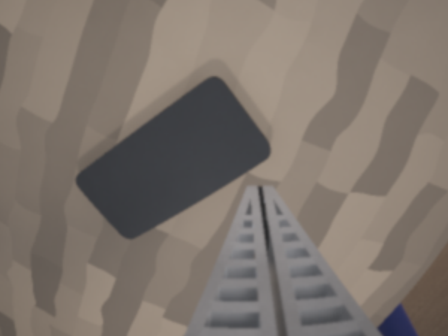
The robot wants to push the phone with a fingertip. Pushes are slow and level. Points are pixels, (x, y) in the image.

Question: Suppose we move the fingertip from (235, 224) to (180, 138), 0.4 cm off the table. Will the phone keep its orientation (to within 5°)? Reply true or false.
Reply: false
